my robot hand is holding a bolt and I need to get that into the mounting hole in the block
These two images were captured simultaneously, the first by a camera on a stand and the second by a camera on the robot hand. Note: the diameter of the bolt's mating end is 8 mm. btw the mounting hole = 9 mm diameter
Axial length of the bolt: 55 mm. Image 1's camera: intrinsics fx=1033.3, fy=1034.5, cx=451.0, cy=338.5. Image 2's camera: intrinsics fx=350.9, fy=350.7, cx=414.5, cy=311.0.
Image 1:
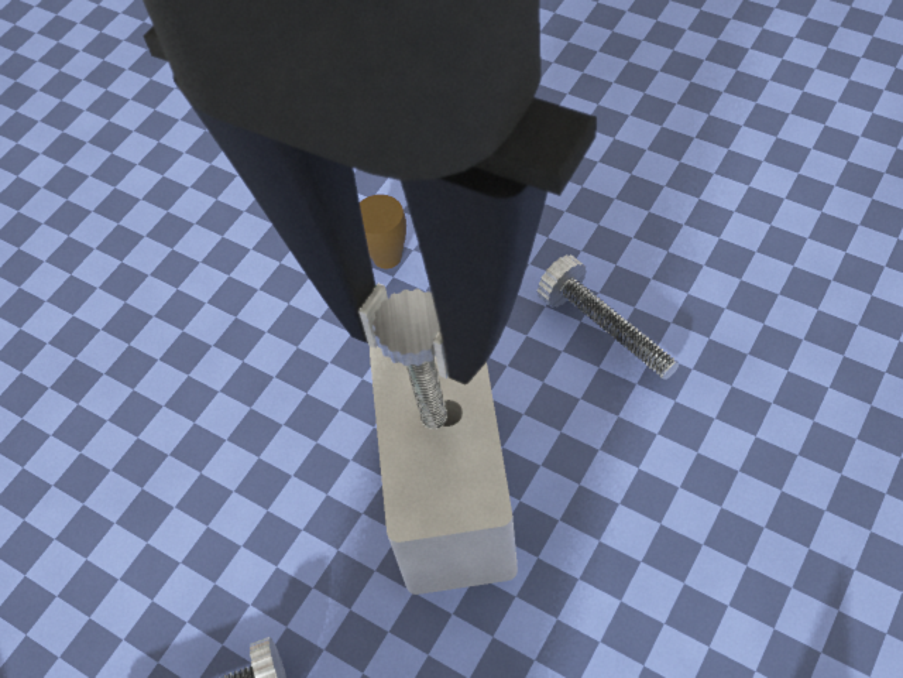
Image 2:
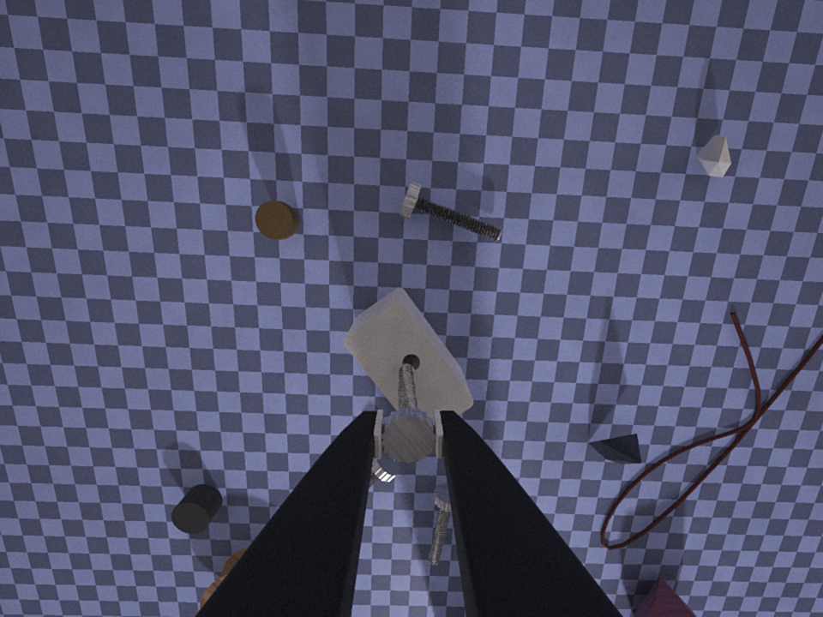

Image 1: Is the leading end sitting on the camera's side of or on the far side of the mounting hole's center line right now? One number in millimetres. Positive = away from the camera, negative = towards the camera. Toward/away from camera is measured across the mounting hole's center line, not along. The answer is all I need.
-1.4
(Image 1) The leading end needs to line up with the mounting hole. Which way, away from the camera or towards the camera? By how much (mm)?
away, 1.4 mm
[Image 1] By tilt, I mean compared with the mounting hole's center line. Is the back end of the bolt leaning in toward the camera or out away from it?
toward
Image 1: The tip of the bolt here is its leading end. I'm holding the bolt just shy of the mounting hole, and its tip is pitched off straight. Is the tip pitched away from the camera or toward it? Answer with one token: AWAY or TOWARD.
AWAY
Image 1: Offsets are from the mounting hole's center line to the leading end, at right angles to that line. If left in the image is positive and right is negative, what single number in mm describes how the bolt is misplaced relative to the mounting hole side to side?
+4.2 mm
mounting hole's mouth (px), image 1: [447, 413]
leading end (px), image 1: [434, 417]
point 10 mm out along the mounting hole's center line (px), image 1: [444, 396]
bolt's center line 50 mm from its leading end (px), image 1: [413, 331]
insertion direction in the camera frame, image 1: [0.09, 0.54, 0.83]
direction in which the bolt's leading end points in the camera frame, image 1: [0.09, 0.50, 0.86]
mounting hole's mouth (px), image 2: [411, 362]
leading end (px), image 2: [406, 370]
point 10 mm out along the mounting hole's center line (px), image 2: [411, 370]
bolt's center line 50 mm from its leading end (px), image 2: [408, 431]
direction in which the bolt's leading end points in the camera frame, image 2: [-0.04, -0.27, 0.96]
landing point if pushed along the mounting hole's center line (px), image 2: [406, 369]
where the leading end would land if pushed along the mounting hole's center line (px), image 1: [434, 420]
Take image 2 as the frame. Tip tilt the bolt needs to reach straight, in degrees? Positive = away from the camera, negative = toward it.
+3°
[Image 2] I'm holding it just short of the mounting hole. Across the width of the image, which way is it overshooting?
To the left.
